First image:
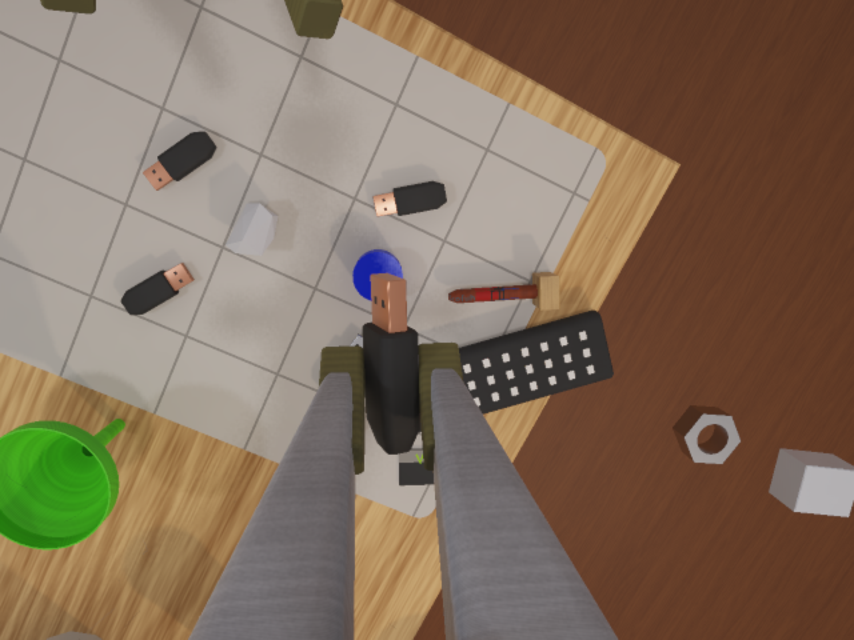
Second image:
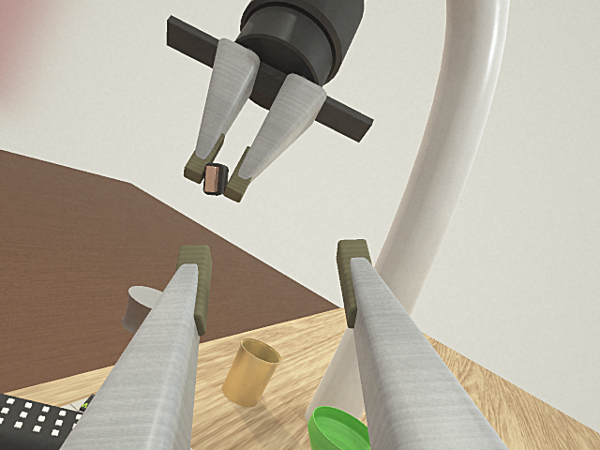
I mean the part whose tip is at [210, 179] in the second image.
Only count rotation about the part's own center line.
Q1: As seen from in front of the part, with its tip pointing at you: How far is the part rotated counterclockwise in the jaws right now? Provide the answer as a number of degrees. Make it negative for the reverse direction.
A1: 20
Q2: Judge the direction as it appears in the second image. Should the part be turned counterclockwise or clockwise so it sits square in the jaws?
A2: clockwise
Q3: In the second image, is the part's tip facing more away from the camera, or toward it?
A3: toward
